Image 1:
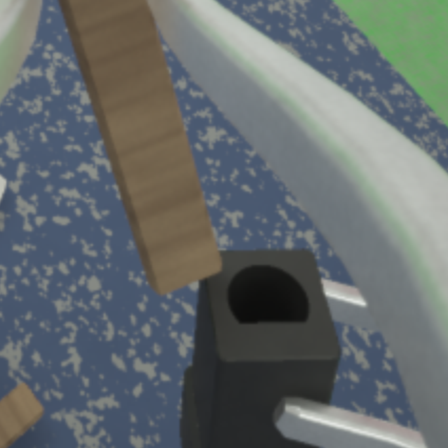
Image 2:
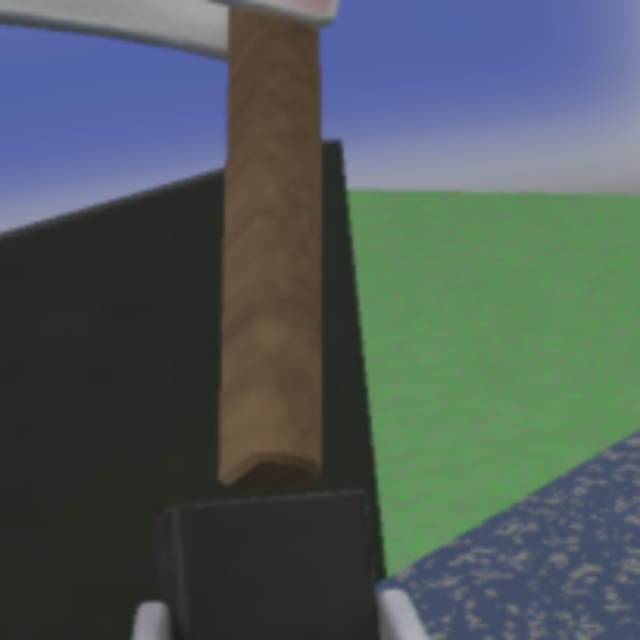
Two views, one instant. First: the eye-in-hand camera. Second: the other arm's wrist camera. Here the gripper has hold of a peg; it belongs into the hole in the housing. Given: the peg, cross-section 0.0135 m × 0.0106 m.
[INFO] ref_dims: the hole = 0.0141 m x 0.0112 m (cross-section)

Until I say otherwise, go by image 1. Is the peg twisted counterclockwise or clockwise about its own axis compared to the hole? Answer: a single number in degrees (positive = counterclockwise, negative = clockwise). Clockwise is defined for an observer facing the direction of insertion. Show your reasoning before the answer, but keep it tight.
Across its tip, its midline runs from (154, 283) to (214, 258)
Matched to the hole, that would run from (152, 277) to (216, 264)
So it's rolled about 14° counterclockwise
Answer: 14

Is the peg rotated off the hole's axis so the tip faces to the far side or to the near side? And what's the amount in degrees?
Near side, 4°

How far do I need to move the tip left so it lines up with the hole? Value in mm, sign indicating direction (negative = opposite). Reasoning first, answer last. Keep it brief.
Tip at (184, 271), hole at (268, 300)
Gap along the axis ≈ 3.2 mm
Pushed straight in, it lands at (183, 282)
Its miss has a component of 86.4 px left
Scale that way ≈ 5.88 px/mm
Offset = 86.4 / 5.88 = 14.7 mm
Answer: -14.7

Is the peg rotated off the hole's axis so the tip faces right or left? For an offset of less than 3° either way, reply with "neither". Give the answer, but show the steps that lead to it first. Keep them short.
Tip at (184, 271)
50 mm back along its center line: (115, 40)
If it were straight, that would be at (199, 59)
The difference has a component of 87.8 px left
At about 6.57 px/mm, that's 87.8 / 6.57 = 13.4 mm
Its rear end leans asin(13.4 / 50) = 16° that way, so its tip points right
Answer: Right

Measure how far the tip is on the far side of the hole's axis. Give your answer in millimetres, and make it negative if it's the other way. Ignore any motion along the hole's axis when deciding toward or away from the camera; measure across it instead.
0.0
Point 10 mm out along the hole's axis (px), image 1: (273, 264)
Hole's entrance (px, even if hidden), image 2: (254, 501)
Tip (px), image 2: (265, 477)
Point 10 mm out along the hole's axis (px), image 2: (246, 410)
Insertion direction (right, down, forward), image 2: [0.09, 0.99, -0.06]
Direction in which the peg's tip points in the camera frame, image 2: [-0.03, 0.95, -0.30]
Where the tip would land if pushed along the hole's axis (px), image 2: (268, 504)

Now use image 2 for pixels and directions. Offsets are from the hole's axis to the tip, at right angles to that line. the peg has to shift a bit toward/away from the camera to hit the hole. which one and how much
toward, 14.6 mm

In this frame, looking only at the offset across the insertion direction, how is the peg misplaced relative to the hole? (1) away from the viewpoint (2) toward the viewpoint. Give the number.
1
